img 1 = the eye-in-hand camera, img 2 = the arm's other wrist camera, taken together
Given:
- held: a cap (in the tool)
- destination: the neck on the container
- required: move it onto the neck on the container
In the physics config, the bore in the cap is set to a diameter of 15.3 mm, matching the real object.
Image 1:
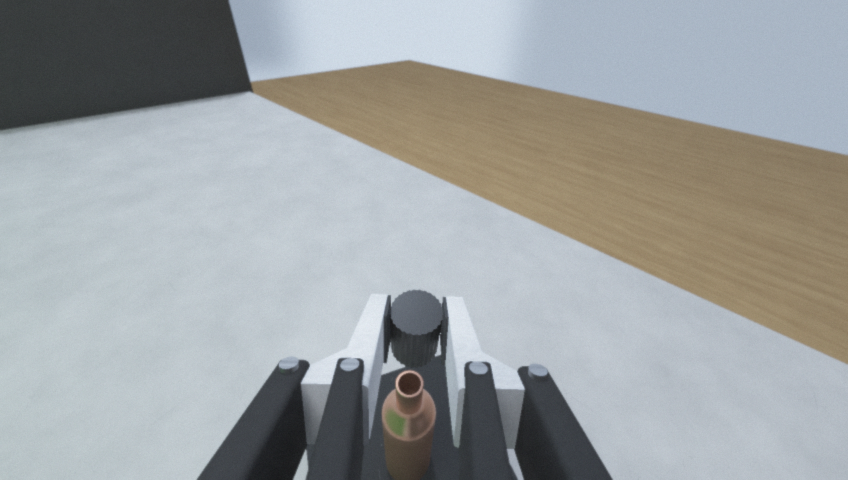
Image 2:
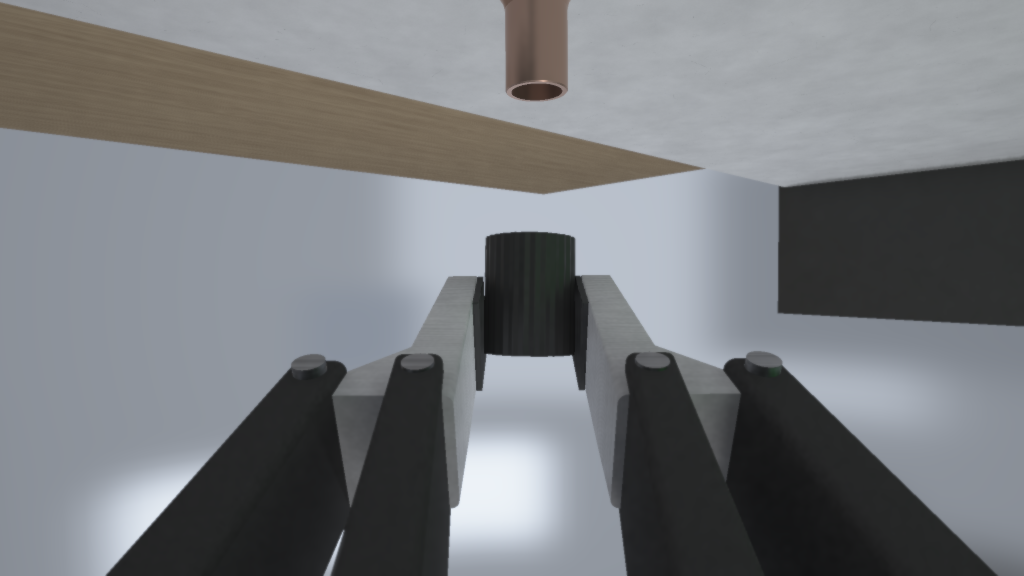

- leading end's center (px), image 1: (414, 345)
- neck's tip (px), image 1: (409, 383)
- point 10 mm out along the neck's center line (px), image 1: (409, 372)
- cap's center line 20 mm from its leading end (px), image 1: (416, 318)
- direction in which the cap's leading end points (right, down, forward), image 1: [-0.06, 0.73, 0.68]
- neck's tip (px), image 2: (536, 92)
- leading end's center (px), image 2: (530, 238)
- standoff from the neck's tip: 32 mm
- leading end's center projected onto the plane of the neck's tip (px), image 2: (529, 92)
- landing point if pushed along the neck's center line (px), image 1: (412, 383)

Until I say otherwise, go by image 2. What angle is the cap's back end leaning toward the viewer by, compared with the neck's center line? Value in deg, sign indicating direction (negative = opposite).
5

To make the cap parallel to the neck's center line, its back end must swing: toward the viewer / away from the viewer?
away

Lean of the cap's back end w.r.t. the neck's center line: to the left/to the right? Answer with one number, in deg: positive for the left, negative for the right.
1

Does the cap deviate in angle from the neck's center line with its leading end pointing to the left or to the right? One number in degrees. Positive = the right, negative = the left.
1
